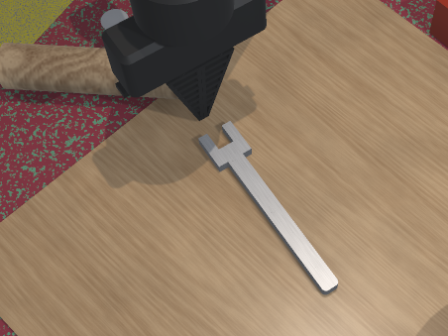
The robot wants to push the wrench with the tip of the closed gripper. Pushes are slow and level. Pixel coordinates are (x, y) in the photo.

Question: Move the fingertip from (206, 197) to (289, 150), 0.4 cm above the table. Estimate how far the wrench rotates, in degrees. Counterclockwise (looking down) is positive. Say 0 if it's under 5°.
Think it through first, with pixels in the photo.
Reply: In the photo, it goes mostly right.
The center of mass is at (265, 200).
The push's line passes above the center of mass.
Pushing right, above the center of mass, turns it clockwise.
Answer: -33
